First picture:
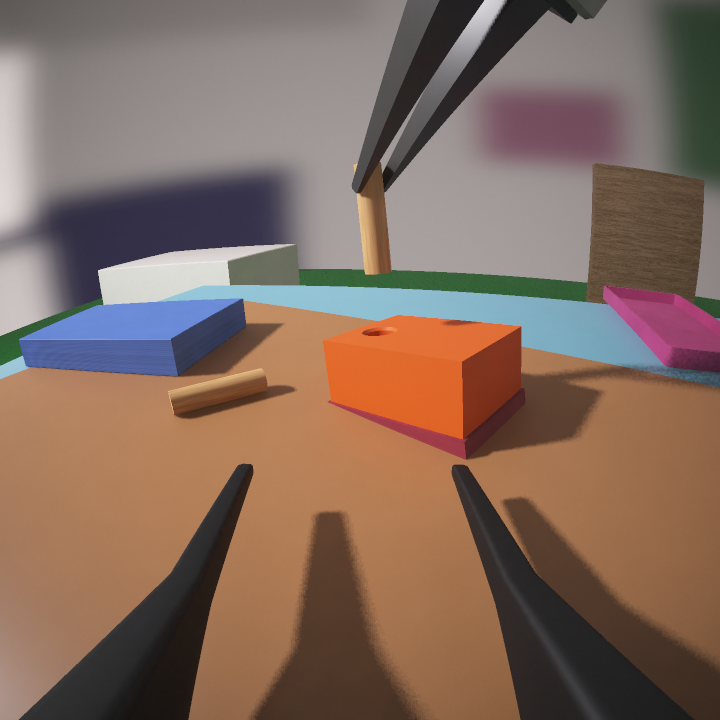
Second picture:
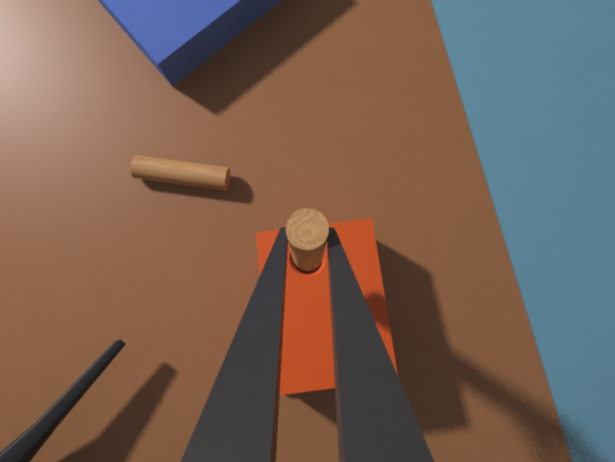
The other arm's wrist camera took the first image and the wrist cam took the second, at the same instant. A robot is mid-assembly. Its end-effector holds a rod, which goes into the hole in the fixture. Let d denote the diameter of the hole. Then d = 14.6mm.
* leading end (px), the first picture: x=378, y=272
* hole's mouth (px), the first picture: x=379, y=331
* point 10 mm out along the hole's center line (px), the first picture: x=377, y=311
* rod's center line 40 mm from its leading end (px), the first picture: x=369, y=187
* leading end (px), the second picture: x=307, y=255
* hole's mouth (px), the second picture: x=307, y=258
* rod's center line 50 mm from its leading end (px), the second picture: x=307, y=229
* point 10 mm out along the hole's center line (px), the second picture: x=307, y=255
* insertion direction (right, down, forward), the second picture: [0.00, 0.22, 0.98]
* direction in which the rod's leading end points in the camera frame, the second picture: [0.00, 0.20, 0.98]
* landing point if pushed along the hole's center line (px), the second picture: x=307, y=265
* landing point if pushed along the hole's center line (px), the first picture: x=384, y=331
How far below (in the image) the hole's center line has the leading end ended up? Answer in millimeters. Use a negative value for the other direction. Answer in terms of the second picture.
3.1
